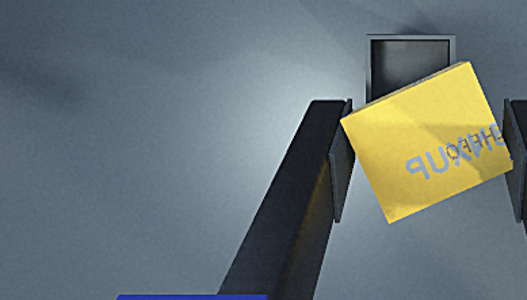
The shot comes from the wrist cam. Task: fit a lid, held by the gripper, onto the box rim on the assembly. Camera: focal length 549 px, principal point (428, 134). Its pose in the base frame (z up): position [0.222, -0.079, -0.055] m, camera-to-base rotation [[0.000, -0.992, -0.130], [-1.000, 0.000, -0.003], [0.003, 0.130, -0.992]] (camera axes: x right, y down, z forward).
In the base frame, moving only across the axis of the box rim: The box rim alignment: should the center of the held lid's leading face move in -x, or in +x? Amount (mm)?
+x, 15 mm

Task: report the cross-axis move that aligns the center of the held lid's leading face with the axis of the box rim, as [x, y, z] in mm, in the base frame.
[15.3, 4.7, 0.0]

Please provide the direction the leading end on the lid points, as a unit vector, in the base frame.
[0.00, 0.01, -1.00]

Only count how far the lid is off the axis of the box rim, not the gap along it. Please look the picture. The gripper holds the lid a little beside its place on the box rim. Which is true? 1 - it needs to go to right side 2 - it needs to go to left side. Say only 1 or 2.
2

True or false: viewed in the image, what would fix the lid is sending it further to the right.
False

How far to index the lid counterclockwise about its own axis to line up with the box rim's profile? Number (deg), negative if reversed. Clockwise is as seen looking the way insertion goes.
-24

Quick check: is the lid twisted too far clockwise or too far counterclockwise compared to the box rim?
counterclockwise

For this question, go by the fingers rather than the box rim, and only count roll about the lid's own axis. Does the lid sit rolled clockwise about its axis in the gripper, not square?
no

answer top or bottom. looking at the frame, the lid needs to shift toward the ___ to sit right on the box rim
top

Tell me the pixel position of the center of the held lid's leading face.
(426, 129)

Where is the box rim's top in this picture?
(410, 71)

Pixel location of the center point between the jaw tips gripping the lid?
(428, 128)

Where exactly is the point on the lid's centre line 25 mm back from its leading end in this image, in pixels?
(428, 143)

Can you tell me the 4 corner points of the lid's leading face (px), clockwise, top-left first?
(354, 109), (460, 61), (498, 149), (394, 195)

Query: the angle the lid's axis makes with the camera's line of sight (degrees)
7 degrees

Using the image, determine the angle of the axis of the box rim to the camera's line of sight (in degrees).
2 degrees

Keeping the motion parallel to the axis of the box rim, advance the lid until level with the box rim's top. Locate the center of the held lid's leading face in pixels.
(426, 125)

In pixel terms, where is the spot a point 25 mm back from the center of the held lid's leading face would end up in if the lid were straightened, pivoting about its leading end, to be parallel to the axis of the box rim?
(427, 143)
